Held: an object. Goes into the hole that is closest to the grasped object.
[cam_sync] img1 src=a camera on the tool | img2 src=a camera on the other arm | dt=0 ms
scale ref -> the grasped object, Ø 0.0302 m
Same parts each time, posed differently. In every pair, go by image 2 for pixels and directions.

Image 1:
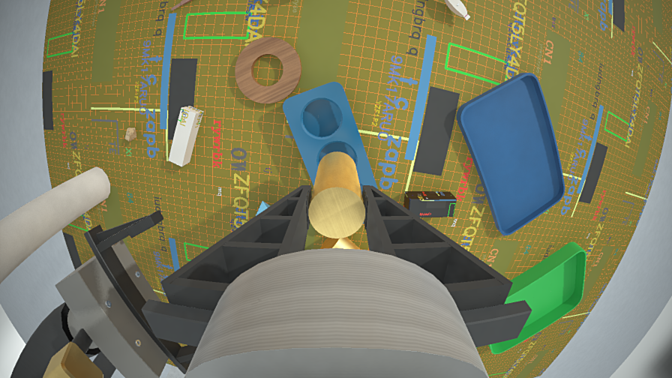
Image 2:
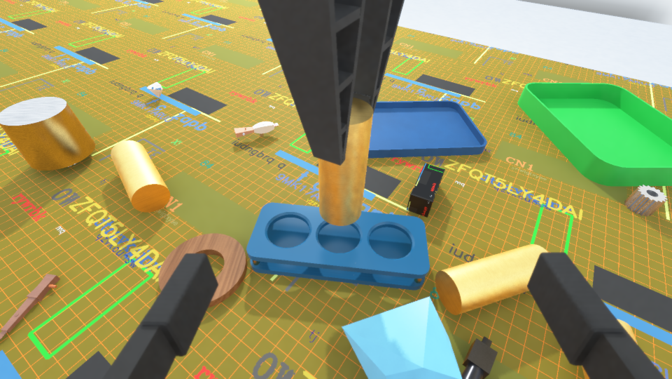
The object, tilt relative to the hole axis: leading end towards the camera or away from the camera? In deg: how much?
0.0°

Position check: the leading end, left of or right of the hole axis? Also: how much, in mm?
0.0 mm

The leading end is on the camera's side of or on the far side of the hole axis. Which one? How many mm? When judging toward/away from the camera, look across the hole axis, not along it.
0.0 mm
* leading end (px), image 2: (340, 209)
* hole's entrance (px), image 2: (339, 234)
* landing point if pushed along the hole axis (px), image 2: (339, 234)
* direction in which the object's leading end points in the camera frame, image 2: [-0.03, 0.72, 0.69]

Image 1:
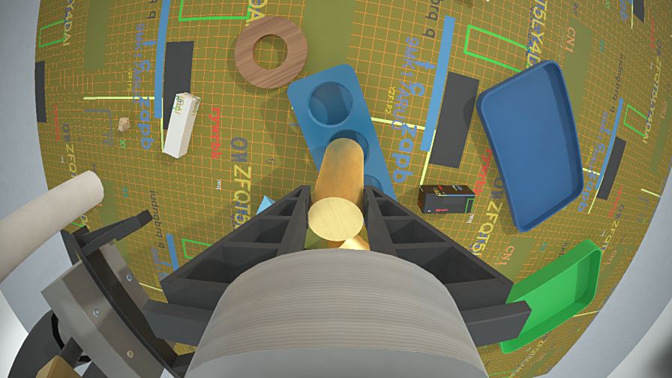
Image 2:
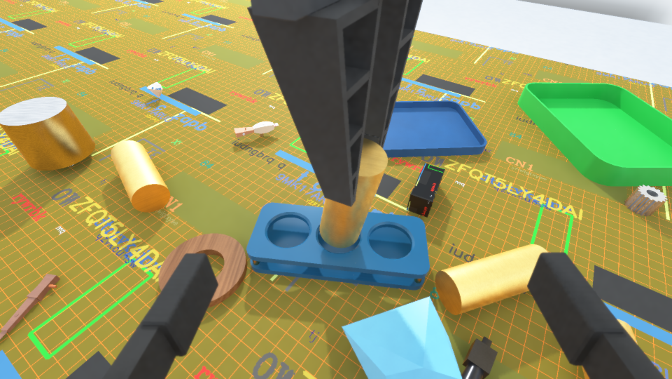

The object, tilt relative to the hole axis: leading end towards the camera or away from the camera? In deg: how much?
away, 7.3°

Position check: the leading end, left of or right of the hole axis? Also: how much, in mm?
right, 0.1 mm

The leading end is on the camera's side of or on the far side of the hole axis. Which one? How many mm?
camera's side, 2.9 mm
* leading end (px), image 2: (339, 229)
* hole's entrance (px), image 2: (339, 234)
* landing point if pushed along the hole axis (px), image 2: (339, 237)
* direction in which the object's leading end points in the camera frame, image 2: [-0.15, 0.62, 0.77]
